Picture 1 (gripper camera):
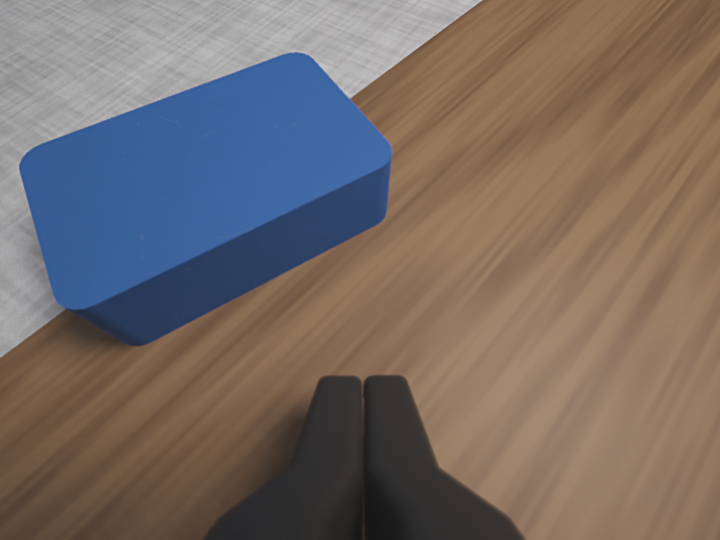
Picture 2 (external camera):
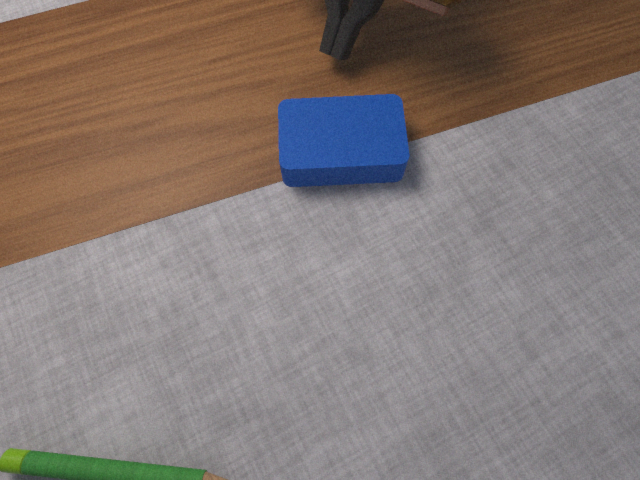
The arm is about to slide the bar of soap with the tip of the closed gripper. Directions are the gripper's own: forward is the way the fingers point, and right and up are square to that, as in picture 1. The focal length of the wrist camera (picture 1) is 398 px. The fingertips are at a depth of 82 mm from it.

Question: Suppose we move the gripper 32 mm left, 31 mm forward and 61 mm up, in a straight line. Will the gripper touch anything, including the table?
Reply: Yes.

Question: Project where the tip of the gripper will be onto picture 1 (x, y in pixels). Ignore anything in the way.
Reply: (233, 124)

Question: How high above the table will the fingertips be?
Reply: 30 mm
